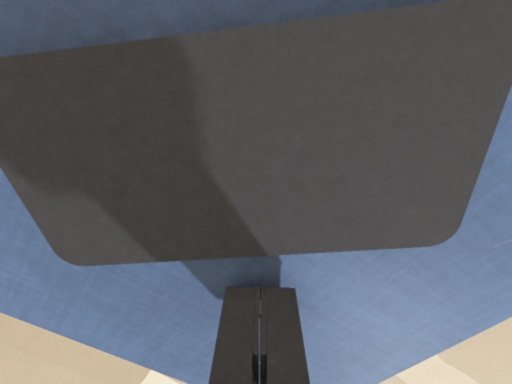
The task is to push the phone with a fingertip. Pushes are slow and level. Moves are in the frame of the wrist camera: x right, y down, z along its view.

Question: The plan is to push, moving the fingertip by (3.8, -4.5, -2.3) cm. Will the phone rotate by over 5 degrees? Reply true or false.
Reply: true
